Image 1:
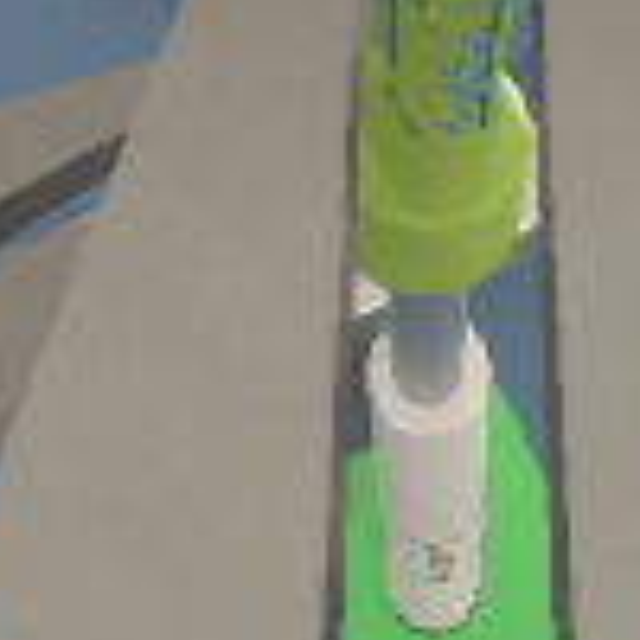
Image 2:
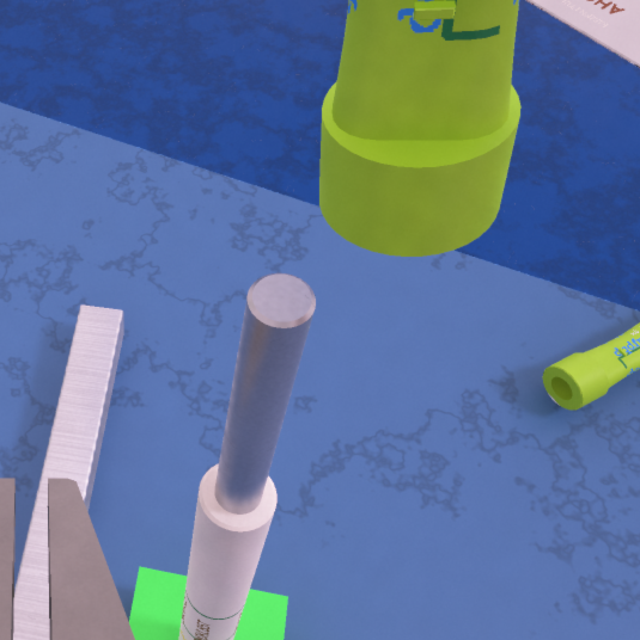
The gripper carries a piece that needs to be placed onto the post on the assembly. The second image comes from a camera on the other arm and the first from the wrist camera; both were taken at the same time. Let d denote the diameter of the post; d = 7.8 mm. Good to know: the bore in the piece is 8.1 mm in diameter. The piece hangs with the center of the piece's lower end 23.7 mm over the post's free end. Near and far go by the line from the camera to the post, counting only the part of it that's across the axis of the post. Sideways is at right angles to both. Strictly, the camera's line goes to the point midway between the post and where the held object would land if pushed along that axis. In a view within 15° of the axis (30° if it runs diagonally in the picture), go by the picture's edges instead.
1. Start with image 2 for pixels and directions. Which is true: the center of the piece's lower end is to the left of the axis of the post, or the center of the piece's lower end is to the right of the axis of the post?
right

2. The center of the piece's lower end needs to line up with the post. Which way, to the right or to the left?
left

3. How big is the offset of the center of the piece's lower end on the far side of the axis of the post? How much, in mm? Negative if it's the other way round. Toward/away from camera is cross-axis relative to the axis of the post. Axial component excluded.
-3

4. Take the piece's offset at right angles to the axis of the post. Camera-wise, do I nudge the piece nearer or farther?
farther

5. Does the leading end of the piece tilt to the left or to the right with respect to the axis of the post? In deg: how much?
9 deg right

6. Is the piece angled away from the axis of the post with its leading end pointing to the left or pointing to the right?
right

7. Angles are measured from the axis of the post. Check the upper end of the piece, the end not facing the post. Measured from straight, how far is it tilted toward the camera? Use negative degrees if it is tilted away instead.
-6°

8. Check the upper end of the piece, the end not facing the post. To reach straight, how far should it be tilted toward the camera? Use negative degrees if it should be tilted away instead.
6°
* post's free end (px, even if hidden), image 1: (423, 183)
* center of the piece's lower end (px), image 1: (422, 201)
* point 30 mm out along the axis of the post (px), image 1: (420, 49)
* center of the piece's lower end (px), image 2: (406, 199)
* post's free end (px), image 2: (281, 297)
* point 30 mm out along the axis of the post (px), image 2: (324, 106)
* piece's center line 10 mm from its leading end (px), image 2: (418, 109)
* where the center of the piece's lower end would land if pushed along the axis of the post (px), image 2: (356, 337)
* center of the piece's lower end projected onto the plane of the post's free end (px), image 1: (424, 295)
